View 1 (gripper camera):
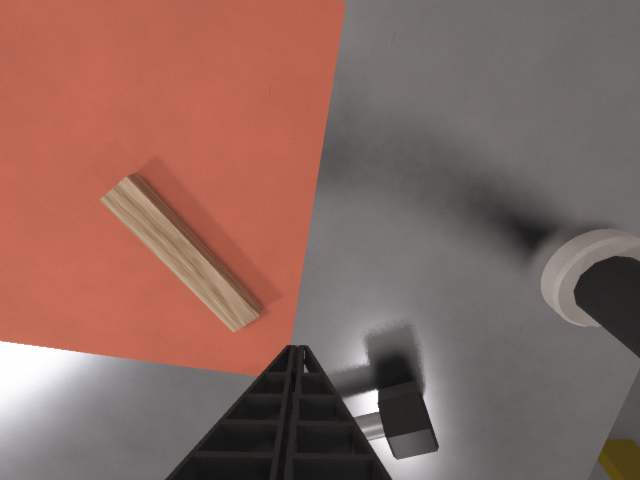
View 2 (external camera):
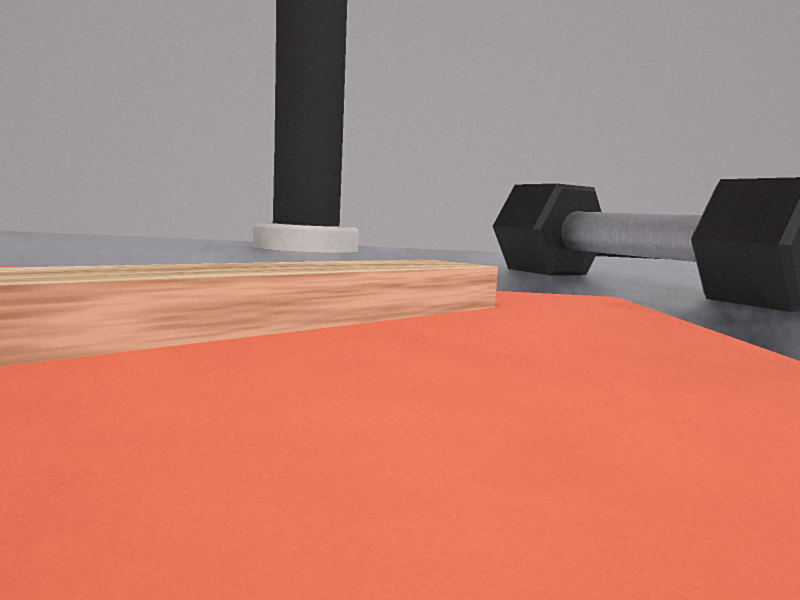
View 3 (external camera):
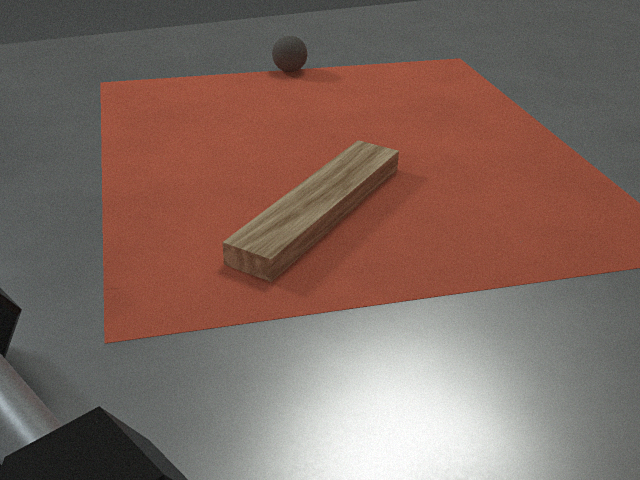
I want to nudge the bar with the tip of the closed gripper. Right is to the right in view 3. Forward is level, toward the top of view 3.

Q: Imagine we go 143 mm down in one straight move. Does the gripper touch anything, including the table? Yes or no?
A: No
